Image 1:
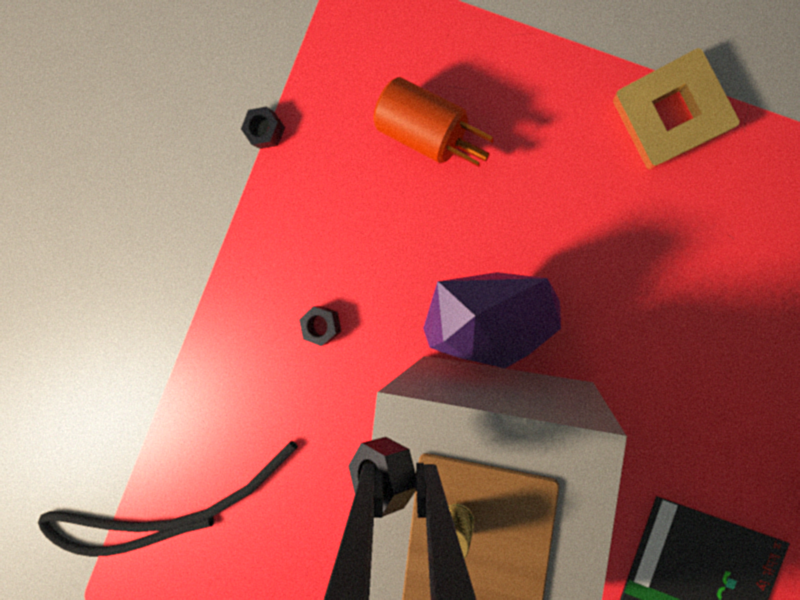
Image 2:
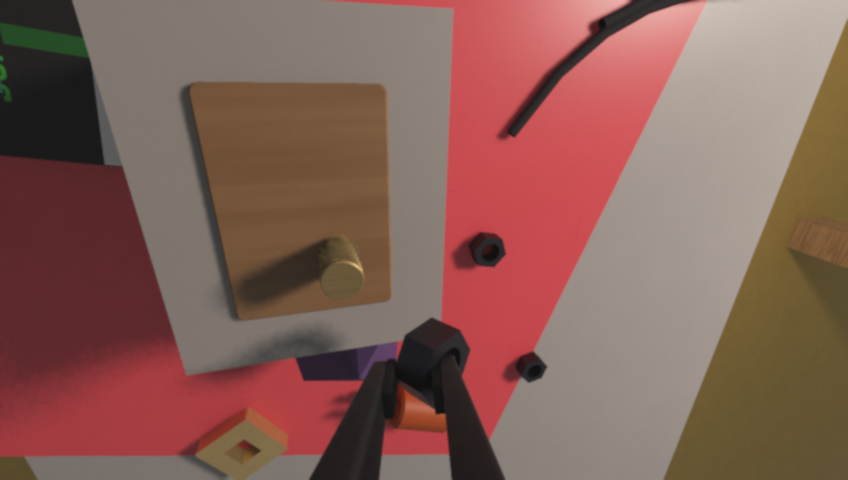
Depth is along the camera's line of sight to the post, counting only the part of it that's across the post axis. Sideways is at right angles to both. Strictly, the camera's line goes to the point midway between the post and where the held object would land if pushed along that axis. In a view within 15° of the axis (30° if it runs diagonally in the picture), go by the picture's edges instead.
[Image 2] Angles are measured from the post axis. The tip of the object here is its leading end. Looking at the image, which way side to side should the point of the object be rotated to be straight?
Right

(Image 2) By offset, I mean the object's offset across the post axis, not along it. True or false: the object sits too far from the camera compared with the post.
True

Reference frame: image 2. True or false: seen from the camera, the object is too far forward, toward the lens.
False

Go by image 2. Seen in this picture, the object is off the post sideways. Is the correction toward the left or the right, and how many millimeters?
Toward the left, 14.3 mm

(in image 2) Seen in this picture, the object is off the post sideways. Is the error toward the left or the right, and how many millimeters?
Toward the right, 14.3 mm
